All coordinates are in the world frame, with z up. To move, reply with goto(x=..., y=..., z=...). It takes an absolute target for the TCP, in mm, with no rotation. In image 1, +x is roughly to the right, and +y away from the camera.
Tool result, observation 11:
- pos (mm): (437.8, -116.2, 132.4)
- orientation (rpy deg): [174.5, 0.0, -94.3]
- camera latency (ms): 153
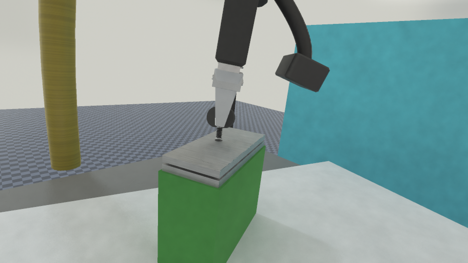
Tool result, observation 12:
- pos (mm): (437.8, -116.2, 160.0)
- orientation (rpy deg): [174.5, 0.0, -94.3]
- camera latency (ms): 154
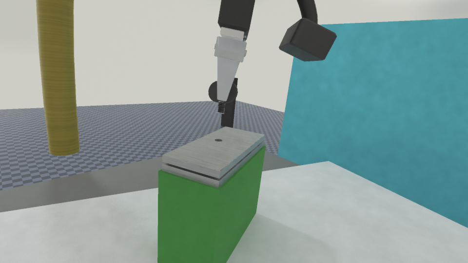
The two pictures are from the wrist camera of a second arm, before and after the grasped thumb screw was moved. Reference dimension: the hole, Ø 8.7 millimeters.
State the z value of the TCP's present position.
160.0 mm

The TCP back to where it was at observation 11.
goto(x=437.8, y=-116.2, z=132.4)

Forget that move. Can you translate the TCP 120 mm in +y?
goto(x=437.8, y=3.8, z=160.0)

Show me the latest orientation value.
[174.5, 0.0, -94.3]
